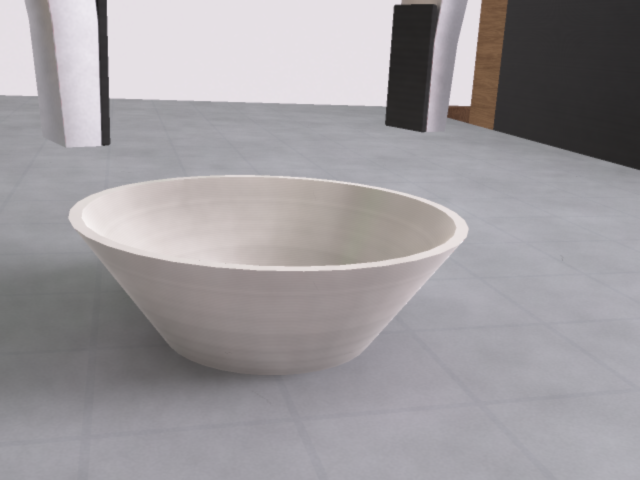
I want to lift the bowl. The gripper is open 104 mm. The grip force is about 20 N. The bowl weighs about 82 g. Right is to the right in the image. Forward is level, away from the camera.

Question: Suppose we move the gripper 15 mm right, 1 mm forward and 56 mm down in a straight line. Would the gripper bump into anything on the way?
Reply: Yes.
